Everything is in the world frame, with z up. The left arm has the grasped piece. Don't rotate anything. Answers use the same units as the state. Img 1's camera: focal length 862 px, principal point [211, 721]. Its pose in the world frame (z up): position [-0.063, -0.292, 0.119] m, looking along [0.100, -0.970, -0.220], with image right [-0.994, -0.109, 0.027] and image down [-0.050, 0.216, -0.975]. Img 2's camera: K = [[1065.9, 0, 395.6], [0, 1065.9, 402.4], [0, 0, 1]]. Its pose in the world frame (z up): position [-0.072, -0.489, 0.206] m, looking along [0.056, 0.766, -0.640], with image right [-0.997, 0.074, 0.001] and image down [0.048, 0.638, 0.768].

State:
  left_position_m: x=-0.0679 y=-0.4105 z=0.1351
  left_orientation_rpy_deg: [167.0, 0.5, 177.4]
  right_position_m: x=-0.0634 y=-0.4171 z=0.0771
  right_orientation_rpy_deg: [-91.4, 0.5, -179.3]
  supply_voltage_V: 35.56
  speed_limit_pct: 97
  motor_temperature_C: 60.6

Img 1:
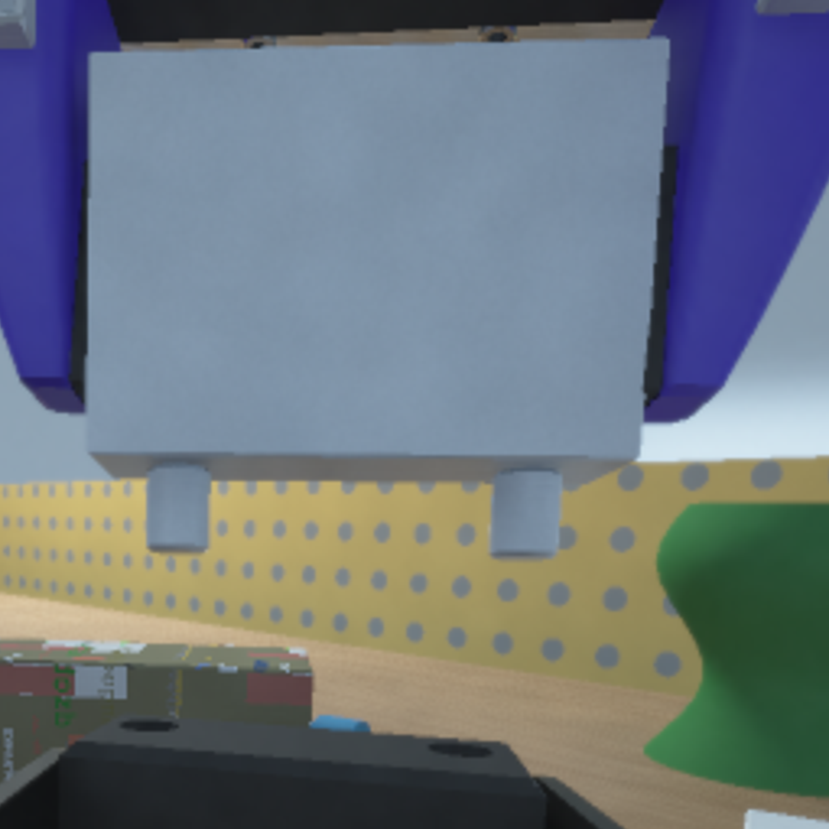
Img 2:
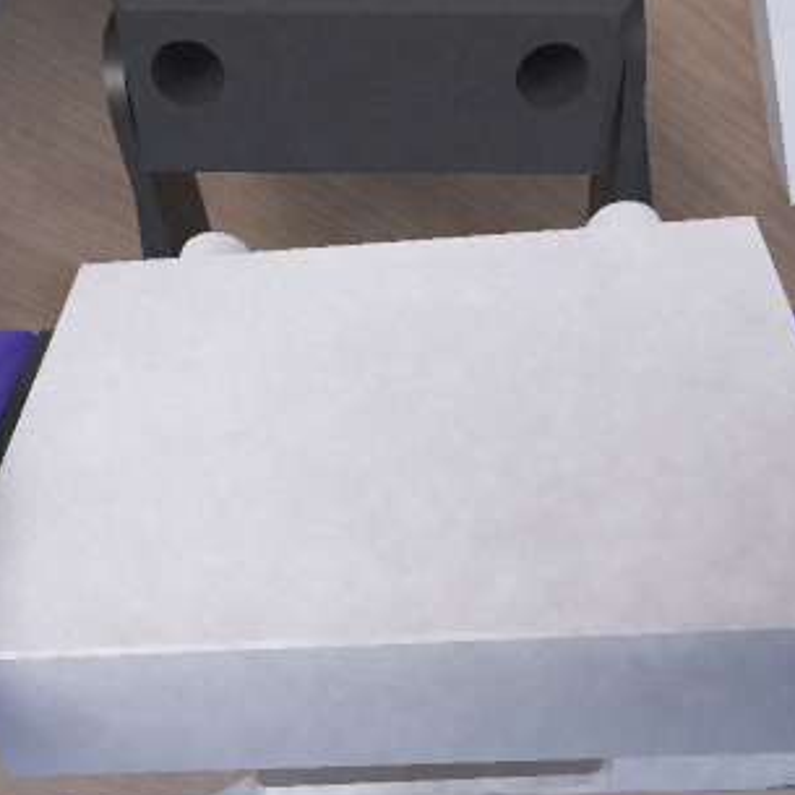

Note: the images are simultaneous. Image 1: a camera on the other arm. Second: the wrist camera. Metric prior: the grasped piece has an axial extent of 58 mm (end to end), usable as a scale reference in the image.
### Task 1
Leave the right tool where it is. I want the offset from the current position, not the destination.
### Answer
x=0.0000 y=0.0000 z=0.0000

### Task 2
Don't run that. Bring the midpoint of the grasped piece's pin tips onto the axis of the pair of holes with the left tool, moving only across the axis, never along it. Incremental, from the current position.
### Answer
x=0.0048 y=-0.0061 z=-0.0002
